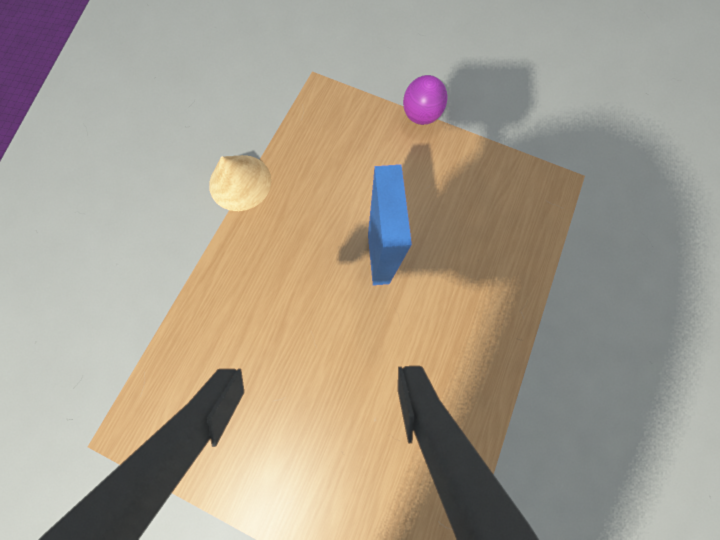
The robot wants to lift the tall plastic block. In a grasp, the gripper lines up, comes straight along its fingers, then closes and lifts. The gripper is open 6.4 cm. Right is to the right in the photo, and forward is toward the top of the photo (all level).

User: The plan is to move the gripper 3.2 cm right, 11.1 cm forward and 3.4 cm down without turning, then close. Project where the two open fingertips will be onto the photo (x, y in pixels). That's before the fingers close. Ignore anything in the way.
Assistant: [333, 180] and [437, 179]

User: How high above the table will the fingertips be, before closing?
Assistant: 9.1 cm

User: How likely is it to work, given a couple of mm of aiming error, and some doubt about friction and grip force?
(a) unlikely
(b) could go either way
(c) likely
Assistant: c
